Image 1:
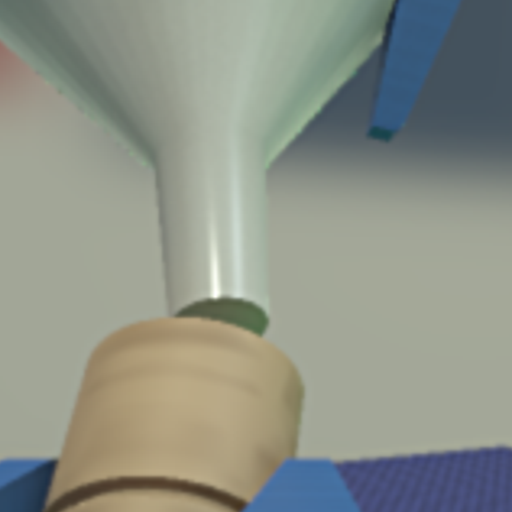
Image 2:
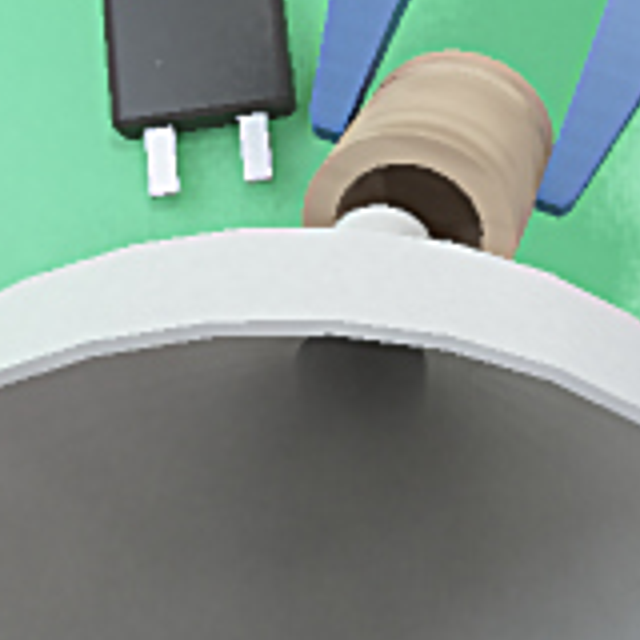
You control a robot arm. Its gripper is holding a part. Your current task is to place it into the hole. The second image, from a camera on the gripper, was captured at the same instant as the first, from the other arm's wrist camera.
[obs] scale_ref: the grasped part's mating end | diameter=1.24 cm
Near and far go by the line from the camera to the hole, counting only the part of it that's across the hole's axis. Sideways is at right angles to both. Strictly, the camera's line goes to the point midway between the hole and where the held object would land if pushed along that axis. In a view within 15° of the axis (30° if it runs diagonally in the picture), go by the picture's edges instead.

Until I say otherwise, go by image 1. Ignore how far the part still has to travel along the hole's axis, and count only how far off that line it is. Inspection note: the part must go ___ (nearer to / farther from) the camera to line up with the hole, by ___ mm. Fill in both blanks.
Farther from, 1 mm

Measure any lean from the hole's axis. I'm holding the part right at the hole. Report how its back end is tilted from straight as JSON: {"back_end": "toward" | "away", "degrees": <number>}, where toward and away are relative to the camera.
{"back_end": "toward", "degrees": 3}

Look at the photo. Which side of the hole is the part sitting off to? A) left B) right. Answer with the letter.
B

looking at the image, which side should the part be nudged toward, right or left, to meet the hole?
left

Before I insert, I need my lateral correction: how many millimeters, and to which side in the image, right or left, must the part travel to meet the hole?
1 mm, left

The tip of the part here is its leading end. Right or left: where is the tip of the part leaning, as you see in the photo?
right

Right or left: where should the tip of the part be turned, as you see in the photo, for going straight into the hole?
left

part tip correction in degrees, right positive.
-12
